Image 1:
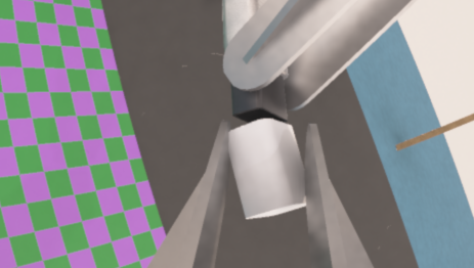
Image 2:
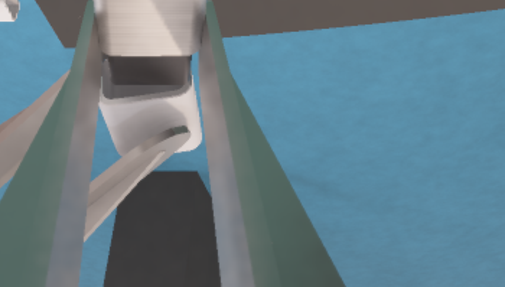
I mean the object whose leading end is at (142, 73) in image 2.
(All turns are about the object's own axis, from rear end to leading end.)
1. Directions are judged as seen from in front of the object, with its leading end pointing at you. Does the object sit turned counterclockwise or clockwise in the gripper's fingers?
clockwise
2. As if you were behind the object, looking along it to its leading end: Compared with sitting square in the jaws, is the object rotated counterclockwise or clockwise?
counterclockwise
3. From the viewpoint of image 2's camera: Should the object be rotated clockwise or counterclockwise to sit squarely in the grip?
counterclockwise
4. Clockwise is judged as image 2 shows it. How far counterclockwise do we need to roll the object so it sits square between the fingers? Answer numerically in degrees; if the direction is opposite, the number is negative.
26
